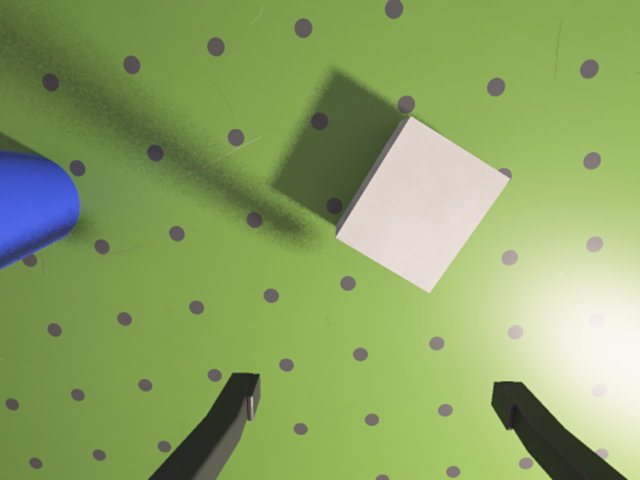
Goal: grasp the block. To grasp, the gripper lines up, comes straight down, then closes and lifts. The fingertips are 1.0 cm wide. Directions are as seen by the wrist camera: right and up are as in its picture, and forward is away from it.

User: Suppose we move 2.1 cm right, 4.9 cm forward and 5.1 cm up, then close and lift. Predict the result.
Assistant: It slips out as the fingers close.

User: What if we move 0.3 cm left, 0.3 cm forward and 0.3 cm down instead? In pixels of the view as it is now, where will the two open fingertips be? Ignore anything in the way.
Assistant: (254, 388) and (480, 396)

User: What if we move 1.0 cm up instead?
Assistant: (260, 358) and (491, 365)

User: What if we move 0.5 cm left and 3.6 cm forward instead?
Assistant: (261, 356) and (446, 362)

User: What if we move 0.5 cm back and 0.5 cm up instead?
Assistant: (258, 377) and (497, 385)
